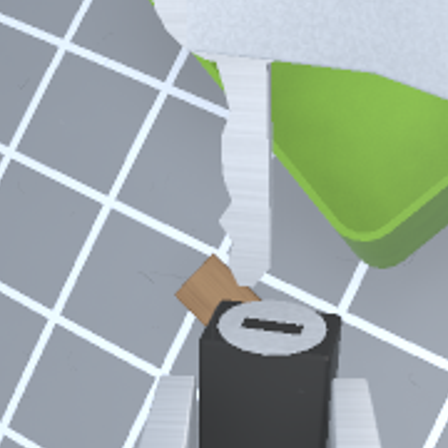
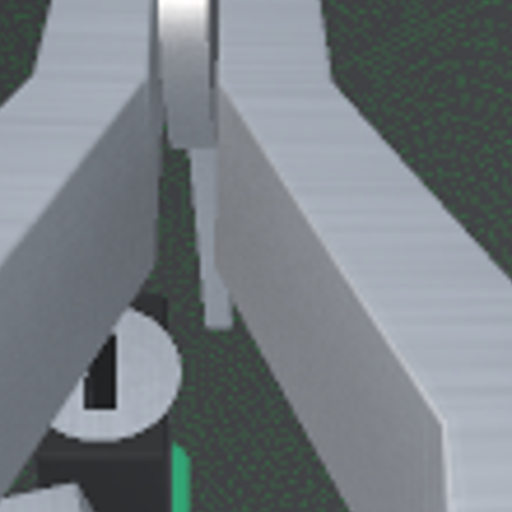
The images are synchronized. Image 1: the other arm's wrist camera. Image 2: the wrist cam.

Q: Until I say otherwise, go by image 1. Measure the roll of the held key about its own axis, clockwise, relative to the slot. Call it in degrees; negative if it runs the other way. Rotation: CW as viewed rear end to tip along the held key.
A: 3

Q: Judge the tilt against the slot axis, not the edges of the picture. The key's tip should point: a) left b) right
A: a

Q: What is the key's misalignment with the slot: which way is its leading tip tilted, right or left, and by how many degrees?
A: Right, 3 degrees

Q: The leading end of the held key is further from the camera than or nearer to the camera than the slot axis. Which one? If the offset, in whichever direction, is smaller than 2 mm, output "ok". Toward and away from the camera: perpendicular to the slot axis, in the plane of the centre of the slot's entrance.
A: Further

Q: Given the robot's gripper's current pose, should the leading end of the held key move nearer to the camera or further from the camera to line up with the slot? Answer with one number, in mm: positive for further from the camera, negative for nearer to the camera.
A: -10.1

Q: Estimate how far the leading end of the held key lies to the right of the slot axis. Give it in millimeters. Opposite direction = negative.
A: -3.1

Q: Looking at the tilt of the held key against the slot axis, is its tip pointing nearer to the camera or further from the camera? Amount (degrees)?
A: Further, 3°

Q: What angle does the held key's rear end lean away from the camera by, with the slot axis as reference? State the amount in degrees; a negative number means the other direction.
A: -3
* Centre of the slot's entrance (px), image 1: (272, 326)
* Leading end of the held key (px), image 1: (247, 282)
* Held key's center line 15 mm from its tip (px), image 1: (244, 169)
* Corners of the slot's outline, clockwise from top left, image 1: (245, 317), (304, 325), (300, 335), (240, 327)
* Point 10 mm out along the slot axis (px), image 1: (276, 246)
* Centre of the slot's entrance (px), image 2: (100, 371)
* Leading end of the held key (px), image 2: (220, 315)
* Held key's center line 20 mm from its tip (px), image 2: (207, 162)
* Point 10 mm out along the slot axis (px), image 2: (94, 306)
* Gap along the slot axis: 0.2 mm
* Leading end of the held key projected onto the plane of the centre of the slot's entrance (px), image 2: (220, 316)
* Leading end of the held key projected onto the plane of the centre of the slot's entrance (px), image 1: (247, 284)

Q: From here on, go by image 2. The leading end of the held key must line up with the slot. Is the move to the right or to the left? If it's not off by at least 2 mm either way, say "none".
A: Left

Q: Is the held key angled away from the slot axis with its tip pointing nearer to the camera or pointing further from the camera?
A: Nearer

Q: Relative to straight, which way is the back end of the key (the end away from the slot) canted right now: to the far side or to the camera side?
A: Far side
